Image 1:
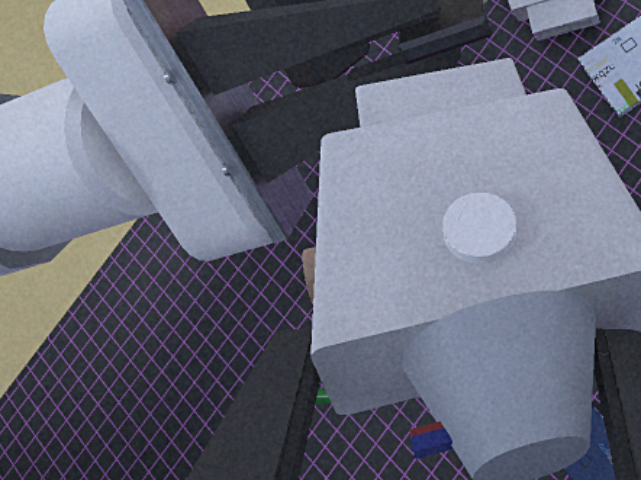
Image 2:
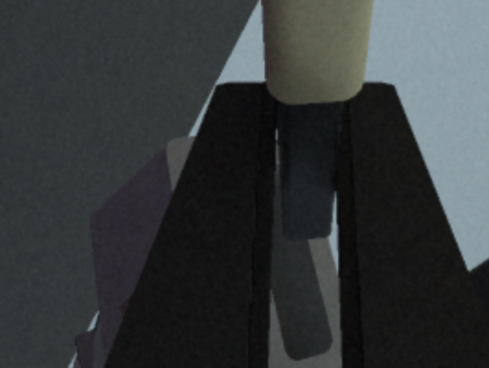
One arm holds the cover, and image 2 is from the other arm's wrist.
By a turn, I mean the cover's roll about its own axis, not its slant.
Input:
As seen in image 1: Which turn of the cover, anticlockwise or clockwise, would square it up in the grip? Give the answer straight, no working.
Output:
Clockwise

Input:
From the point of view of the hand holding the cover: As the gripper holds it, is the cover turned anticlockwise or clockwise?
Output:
Anticlockwise

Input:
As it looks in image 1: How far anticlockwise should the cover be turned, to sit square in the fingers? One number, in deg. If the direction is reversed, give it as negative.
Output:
-3

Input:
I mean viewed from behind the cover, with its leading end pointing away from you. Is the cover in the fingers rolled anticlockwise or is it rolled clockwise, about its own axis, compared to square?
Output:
Anticlockwise

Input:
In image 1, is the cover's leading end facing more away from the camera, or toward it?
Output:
Away
